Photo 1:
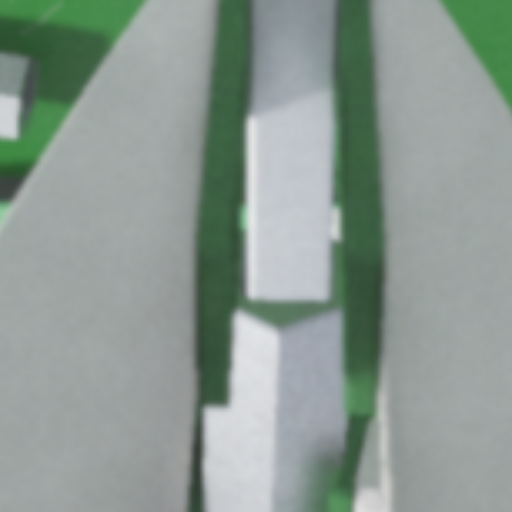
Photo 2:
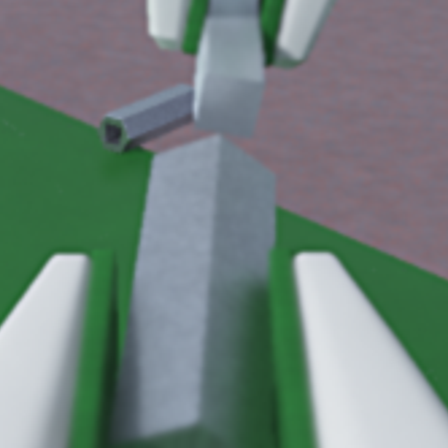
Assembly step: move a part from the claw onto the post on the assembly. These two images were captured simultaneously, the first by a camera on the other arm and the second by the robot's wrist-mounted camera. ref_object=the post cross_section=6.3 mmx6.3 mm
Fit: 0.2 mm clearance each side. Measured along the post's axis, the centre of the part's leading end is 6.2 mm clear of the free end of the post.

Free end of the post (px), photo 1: (289, 272)
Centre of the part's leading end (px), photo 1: (282, 270)
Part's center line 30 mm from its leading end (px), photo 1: (272, 499)
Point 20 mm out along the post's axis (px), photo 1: (286, 451)
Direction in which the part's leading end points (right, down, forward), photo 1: [-0.01, -0.81, -0.59]
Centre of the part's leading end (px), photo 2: (208, 194)
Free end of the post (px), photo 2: (228, 106)
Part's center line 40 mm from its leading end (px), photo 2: (187, 438)
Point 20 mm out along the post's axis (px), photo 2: (229, 189)
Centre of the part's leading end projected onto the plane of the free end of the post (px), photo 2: (209, 168)
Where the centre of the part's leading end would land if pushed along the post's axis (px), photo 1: (283, 213)
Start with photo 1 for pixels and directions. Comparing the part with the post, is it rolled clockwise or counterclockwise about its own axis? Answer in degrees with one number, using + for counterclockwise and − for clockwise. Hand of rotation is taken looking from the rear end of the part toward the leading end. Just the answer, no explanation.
2
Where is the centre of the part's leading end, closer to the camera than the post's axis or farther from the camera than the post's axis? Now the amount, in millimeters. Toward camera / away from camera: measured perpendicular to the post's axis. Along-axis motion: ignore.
Farther, 7.4 mm
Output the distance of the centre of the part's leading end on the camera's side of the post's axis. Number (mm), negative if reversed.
-7.4
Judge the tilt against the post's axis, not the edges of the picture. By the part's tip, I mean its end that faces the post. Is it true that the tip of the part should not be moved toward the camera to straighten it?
Yes
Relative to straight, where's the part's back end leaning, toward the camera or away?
It's leaning away from the camera.
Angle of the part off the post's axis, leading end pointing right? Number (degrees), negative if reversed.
1
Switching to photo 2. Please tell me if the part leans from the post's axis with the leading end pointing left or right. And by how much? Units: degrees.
Right, 2°
